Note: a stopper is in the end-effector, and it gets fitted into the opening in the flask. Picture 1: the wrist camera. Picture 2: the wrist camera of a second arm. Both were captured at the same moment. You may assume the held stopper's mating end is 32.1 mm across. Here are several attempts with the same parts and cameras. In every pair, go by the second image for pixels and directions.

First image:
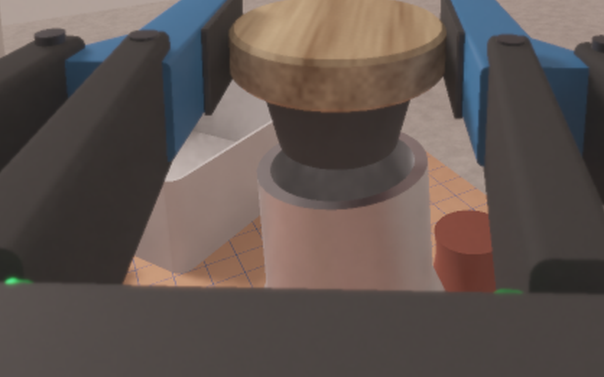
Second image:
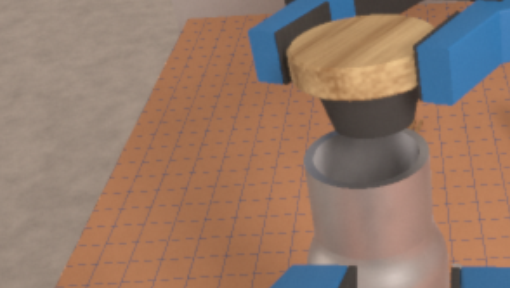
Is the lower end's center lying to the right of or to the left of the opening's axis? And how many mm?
3.4 mm right
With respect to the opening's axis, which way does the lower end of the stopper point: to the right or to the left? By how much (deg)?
2 degrees right
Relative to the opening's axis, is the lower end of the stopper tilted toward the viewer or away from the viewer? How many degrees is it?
4 degrees toward
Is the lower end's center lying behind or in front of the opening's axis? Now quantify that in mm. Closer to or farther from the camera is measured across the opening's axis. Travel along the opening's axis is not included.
5.4 mm behind
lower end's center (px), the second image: [374, 119]
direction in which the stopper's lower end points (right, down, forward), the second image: [0.09, 0.85, 0.52]

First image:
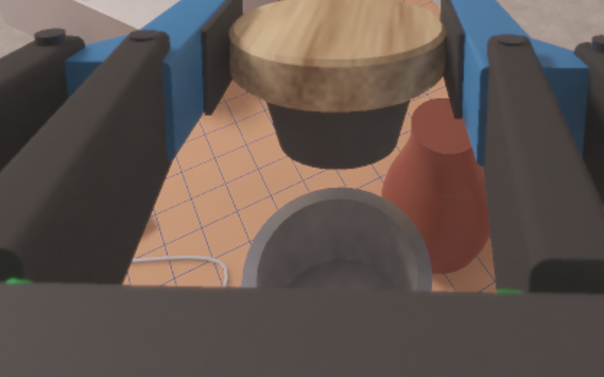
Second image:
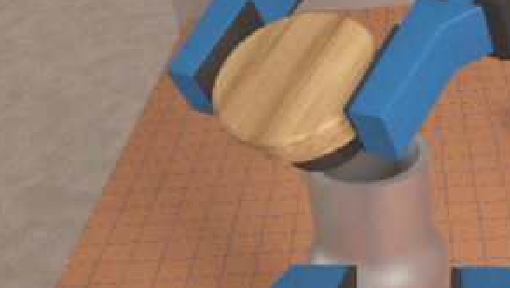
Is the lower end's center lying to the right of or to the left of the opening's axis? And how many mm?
11.1 mm left
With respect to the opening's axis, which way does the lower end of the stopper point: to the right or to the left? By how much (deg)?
13 degrees right
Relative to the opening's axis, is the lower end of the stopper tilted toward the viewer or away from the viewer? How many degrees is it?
19 degrees away
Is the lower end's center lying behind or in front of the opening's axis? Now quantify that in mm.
16.0 mm in front
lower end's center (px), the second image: [326, 135]
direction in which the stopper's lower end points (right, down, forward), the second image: [0.22, 0.55, 0.80]
